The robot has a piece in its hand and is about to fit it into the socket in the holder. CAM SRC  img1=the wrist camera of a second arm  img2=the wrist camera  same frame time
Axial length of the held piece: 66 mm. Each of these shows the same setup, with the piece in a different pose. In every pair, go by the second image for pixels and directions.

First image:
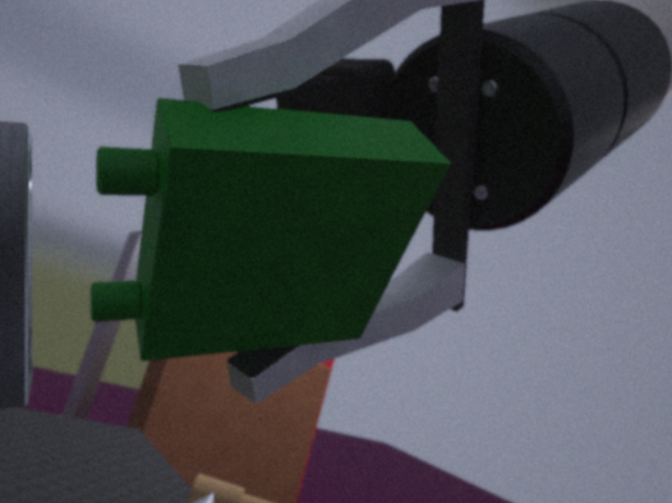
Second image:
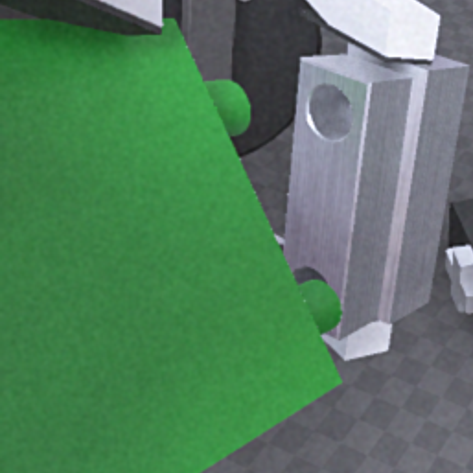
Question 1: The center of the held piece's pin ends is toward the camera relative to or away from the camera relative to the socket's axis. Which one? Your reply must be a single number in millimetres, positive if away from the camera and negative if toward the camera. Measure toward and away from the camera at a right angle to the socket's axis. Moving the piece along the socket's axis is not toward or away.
-2.9
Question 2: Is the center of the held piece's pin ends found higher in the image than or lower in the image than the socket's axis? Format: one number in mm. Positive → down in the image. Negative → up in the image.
-1.9
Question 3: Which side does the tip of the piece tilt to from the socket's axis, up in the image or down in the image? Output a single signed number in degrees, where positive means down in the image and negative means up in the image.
0
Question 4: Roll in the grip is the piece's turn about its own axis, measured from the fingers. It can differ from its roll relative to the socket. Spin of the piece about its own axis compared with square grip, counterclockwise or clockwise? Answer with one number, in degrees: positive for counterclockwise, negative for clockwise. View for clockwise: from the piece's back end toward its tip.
+18
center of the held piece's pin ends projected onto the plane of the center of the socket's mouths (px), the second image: [327, 192]

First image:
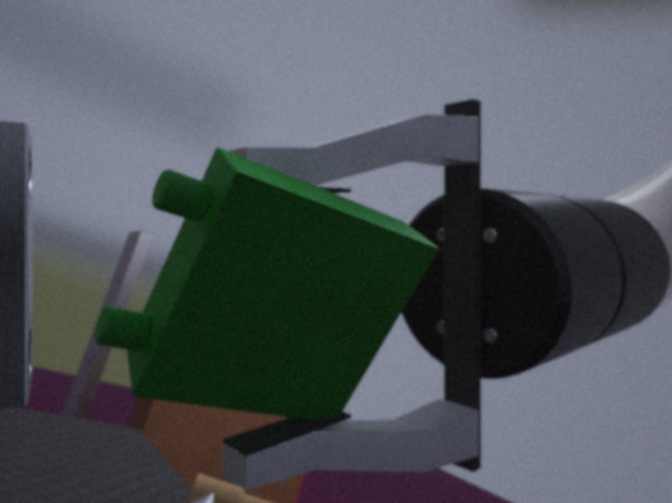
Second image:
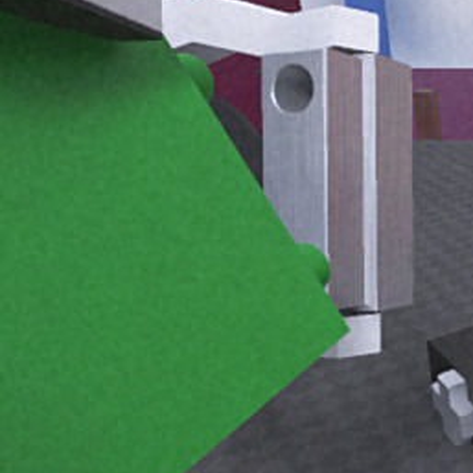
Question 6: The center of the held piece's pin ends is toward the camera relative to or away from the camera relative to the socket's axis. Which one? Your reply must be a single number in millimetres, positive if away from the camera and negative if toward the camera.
-7.2
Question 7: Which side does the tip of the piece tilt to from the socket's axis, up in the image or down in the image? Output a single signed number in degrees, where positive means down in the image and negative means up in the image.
-16
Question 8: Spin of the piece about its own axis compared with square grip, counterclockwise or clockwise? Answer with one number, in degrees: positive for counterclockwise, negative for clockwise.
+25
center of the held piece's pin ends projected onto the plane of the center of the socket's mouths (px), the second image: [326, 181]

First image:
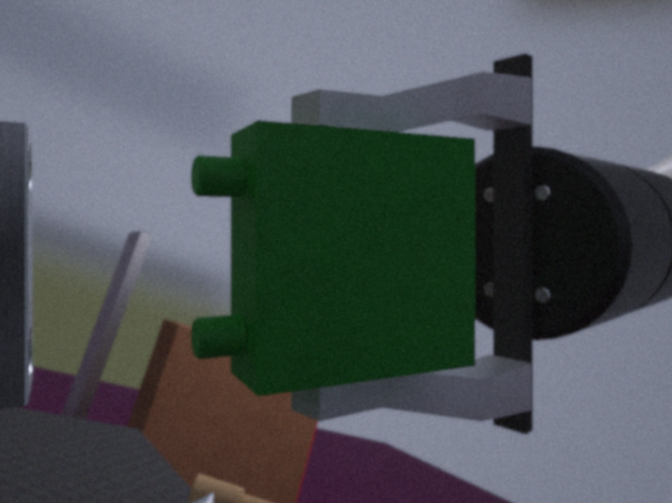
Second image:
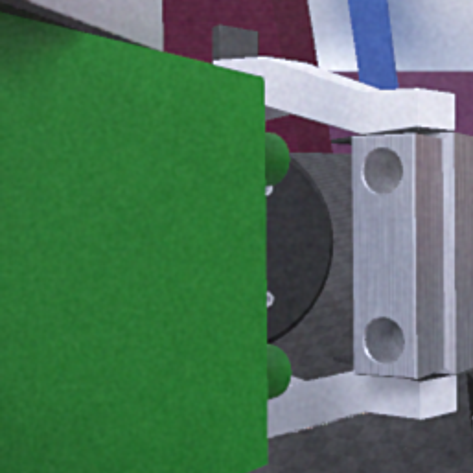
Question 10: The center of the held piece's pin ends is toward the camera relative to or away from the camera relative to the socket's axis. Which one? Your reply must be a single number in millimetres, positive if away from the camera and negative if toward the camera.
0.0
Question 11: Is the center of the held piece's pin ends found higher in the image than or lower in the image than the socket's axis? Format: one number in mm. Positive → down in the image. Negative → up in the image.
0.0
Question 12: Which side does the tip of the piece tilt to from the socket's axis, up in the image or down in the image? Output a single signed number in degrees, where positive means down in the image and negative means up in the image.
0
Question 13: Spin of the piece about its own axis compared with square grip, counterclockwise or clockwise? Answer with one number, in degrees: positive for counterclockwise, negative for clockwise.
0
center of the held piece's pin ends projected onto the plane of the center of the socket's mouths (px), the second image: [382, 256]
